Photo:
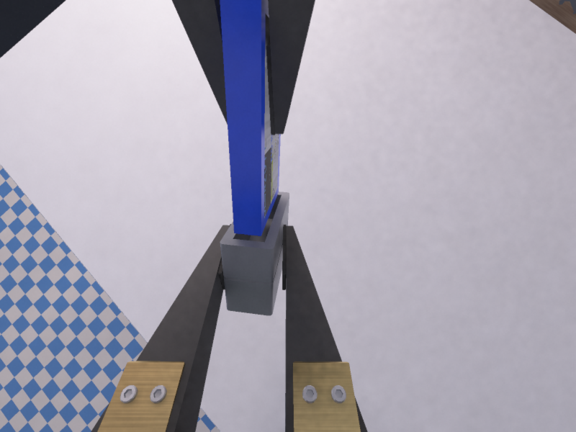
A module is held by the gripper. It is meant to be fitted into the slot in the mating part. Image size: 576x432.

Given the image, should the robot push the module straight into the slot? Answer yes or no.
Yes. It's lined up and straight, so slide it straight in.

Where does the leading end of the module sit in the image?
(259,209)

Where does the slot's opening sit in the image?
(261,213)

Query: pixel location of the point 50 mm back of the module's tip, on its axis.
(259,94)

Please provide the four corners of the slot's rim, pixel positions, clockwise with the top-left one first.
(258,192), (281,194), (264,242), (232,238)

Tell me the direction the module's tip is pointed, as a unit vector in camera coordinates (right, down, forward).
[-0.05, 0.88, 0.47]

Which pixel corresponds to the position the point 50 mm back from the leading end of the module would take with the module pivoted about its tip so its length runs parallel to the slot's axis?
(258,94)

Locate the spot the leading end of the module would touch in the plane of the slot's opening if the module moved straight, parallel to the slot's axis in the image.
(260,213)
